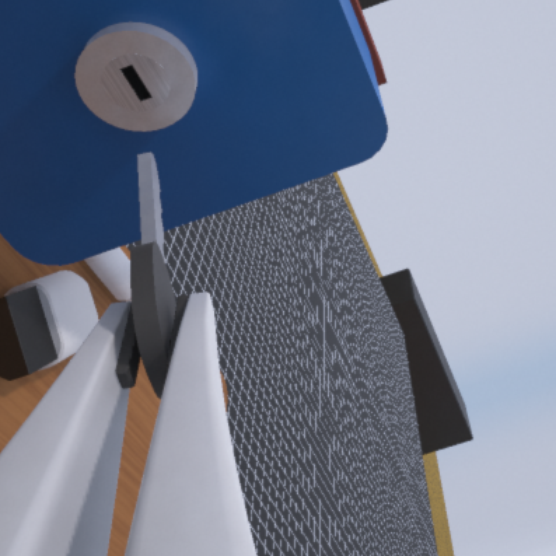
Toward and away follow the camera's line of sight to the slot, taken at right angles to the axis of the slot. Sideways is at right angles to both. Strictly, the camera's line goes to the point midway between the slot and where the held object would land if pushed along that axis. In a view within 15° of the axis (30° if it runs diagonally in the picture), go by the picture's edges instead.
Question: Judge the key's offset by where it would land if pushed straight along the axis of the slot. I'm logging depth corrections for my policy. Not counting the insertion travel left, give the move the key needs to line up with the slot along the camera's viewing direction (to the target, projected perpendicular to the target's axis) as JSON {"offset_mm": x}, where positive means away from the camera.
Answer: {"offset_mm": -12}
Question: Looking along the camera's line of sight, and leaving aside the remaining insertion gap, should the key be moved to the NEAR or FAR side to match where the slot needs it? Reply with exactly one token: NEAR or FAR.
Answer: NEAR
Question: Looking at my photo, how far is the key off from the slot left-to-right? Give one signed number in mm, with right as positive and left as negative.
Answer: +7 mm
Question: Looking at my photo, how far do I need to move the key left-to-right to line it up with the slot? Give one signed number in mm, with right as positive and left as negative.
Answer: -7 mm
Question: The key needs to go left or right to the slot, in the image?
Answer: Left
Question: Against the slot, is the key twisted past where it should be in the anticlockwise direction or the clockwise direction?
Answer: clockwise
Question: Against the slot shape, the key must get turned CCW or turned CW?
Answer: CCW
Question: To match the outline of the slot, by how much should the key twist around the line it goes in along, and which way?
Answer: Anticlockwise, 16°.
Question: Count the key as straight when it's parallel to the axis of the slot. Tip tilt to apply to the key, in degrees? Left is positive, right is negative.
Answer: -12°
